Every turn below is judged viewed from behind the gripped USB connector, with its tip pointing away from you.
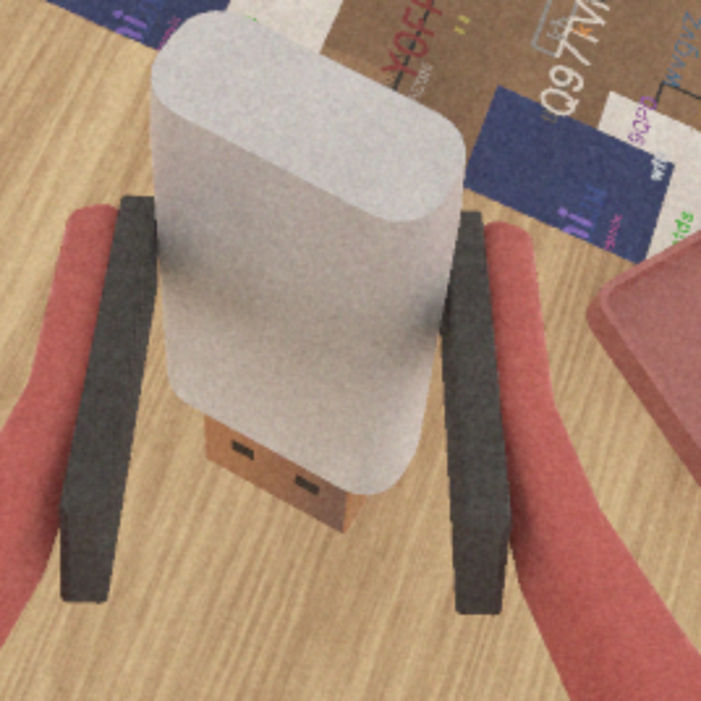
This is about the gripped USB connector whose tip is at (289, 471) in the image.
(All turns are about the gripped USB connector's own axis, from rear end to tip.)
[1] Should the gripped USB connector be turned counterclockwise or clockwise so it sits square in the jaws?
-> Counterclockwise
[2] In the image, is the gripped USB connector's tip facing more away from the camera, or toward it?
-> Away
